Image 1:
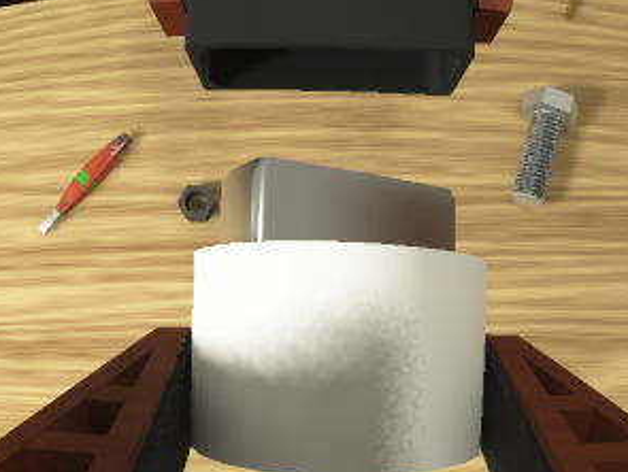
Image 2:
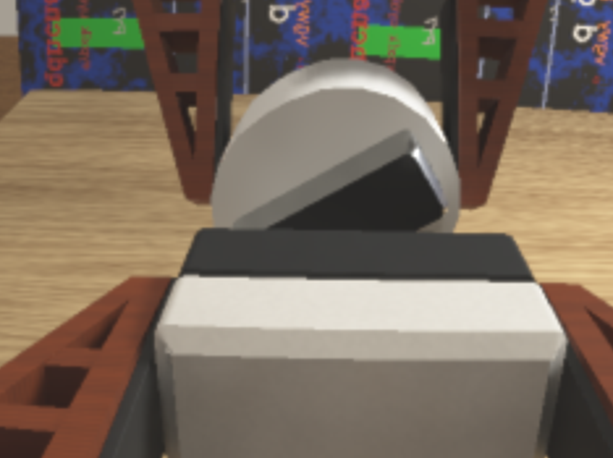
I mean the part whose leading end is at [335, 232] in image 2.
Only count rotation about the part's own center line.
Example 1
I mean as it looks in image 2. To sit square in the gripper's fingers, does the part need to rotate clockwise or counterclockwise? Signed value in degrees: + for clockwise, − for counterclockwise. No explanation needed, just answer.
31

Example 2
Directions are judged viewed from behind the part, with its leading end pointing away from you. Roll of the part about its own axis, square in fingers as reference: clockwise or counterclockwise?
clockwise

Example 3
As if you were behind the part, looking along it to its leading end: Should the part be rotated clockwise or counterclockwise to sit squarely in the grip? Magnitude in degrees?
31° counterclockwise

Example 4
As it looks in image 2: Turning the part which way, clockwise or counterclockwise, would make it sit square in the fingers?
clockwise
